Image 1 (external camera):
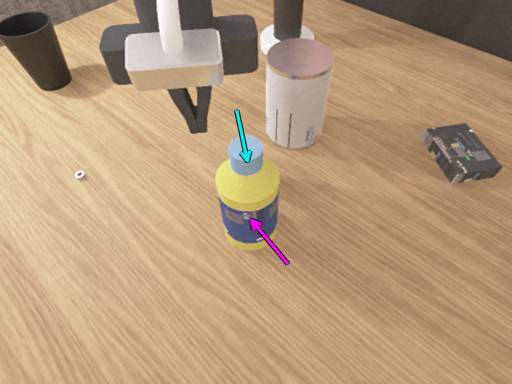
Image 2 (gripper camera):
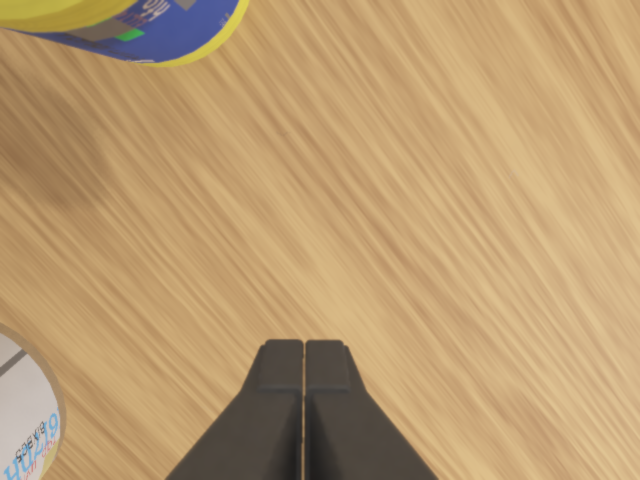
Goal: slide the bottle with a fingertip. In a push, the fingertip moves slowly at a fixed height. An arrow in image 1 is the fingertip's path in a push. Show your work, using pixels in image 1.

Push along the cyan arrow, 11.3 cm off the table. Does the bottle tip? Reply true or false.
Center of mass: [248, 199]
Path: [236, 111] to [247, 160]
The push is 11.3 cm up, and the edge of the base is 2.8 cm past the center of mass.
Tipping takes table friction over about 0.2, and most tables have more.
Answer: true
